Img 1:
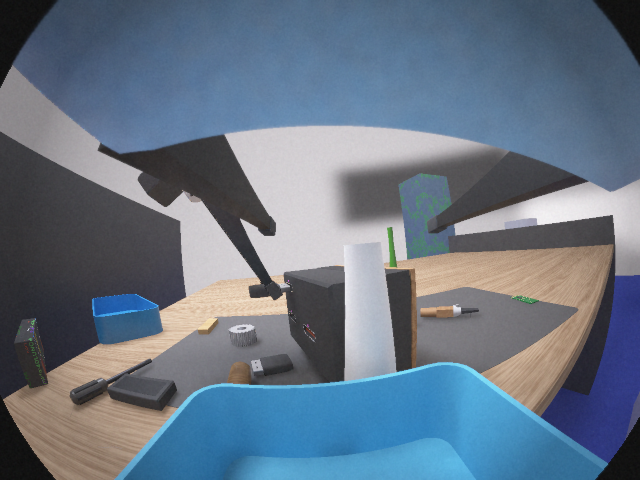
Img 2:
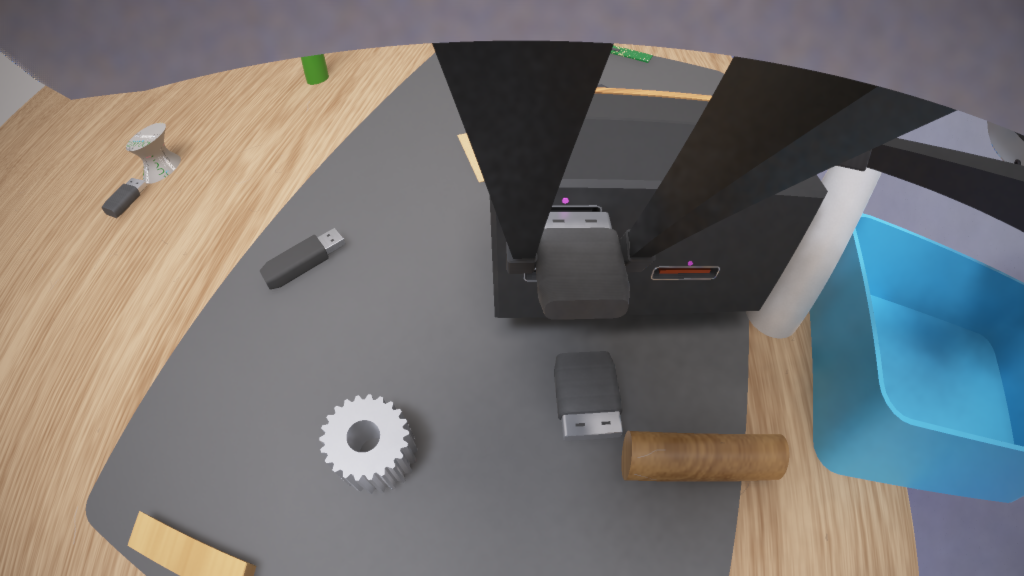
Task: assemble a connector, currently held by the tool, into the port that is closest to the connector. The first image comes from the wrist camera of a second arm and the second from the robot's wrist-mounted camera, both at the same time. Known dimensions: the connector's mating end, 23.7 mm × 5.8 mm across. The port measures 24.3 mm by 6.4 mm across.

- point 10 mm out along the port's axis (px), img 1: (279, 288)
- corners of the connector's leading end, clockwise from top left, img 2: (536, 211), (609, 211), (606, 224), (536, 224)
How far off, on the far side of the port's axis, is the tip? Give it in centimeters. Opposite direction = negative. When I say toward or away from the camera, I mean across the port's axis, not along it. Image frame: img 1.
-0.26
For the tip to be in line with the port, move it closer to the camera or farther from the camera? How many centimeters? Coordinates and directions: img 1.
0.26 cm farther
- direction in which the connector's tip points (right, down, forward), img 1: [0.92, -0.07, 0.39]
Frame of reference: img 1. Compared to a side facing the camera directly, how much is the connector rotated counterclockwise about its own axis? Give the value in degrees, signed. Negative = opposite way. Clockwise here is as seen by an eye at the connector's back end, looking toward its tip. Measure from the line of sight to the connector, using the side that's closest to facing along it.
-9
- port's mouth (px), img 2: (563, 213)
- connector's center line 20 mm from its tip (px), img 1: (267, 289)
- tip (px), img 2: (572, 218)
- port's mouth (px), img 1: (289, 286)
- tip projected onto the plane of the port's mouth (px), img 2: (571, 213)
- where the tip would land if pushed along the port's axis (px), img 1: (289, 287)
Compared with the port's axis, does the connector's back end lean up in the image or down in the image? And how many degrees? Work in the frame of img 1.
0°
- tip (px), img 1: (287, 287)
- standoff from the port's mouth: 0.21 cm
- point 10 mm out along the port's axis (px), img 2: (566, 235)
